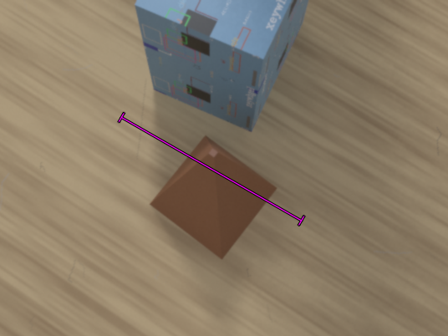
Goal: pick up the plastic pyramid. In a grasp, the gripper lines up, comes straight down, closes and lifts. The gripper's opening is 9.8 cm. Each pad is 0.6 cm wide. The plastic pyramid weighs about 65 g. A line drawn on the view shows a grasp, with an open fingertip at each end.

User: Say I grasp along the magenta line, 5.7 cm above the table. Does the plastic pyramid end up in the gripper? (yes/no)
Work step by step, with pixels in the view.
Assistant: Open fingertips: (121, 117) and (301, 220)
Way in: clear.
The fingers overlap it by 2.4 cm from their tips.
Width at the pads: 1.7 cm
Once gripped, the pads press on it about 15° from head-on.
Weight: about 65 g
Center of mass: (213, 186), 0.1 cm horizontally from the middle of where it's gripped
The pads can hold that.
Answer: yes
